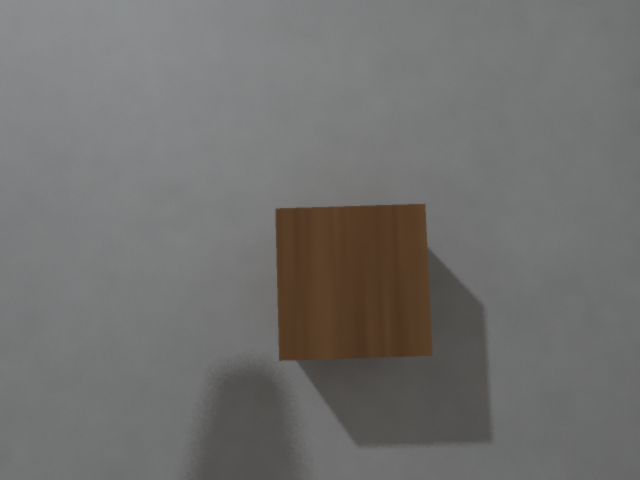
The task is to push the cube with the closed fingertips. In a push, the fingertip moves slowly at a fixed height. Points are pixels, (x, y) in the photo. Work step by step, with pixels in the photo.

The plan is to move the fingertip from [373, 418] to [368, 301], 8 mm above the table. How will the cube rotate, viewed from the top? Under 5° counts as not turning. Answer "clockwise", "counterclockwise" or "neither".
Center of mass: [349, 282]
Looking along the push, its line passes 8 mm right of the center of mass.
Pushing on the right turns it counterclockwise.
Answer: counterclockwise
